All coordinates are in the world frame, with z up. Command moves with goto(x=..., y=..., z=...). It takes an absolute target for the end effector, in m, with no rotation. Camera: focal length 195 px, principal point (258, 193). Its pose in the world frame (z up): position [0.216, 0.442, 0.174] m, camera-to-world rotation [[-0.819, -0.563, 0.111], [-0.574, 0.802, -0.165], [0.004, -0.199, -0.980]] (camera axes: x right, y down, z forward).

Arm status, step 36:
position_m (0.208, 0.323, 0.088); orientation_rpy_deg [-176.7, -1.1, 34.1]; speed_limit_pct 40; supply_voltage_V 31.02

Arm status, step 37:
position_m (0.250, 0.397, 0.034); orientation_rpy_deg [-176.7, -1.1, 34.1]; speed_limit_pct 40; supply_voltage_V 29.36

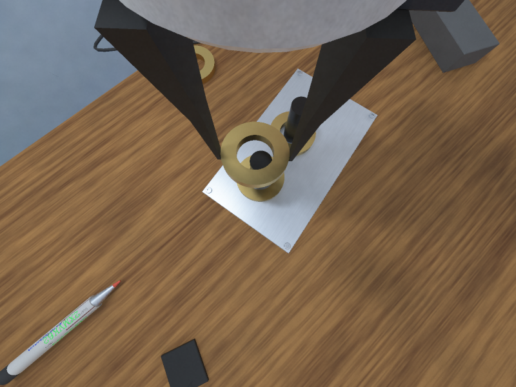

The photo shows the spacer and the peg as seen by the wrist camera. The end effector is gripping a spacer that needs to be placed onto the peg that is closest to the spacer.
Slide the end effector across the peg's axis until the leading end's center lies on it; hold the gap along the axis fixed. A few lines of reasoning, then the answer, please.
Now at (0.250, 0.397, 0.034)
Move by (-0.004, -0.003, 0.000)
x: 0.250 - 0.004 = 0.246
y: 0.397 - 0.003 = 0.394
z: 0.034 + 0.000 = 0.034
So: goto(x=0.246, y=0.394, z=0.034)

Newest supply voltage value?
29.36 V

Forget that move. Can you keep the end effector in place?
goto(x=0.250, y=0.397, z=0.034)
